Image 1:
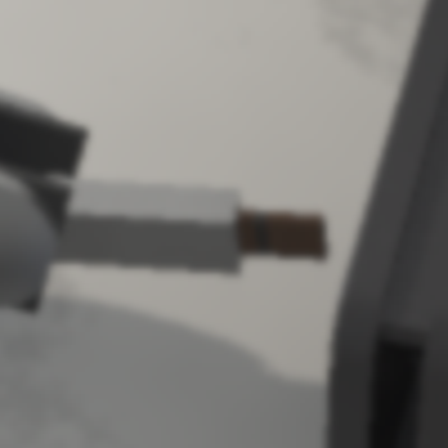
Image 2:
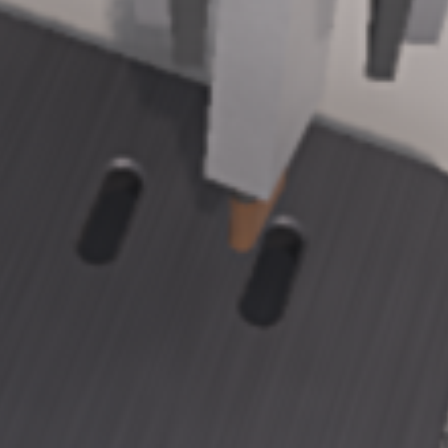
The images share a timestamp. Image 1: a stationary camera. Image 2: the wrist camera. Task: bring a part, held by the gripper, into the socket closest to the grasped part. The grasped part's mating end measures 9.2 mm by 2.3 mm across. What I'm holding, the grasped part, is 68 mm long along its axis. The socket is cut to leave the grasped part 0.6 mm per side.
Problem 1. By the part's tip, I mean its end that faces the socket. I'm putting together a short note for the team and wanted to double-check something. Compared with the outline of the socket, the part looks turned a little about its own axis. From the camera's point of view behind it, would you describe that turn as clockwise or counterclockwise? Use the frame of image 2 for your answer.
Clockwise

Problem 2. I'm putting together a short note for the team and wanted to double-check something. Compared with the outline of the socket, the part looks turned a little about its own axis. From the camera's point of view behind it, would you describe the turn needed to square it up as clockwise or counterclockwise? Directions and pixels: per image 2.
Counterclockwise

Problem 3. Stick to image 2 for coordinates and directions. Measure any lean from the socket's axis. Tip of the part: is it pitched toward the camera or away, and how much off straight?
Toward, 5°

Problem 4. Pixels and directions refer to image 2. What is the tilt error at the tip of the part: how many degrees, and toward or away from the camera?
5° toward the camera

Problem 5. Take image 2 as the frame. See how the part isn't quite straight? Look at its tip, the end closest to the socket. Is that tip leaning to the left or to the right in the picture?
Right

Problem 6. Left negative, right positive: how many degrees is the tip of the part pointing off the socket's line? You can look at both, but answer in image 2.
5°

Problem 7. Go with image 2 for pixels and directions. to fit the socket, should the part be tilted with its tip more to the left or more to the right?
left

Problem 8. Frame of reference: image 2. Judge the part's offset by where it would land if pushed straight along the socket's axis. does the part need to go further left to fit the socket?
no

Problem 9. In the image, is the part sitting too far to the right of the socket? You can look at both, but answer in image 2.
No

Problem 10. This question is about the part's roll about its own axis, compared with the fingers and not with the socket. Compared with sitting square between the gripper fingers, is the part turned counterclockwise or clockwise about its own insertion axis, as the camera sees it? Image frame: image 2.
Clockwise

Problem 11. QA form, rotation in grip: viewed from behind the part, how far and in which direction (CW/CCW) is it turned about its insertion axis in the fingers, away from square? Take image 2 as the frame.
20° CW
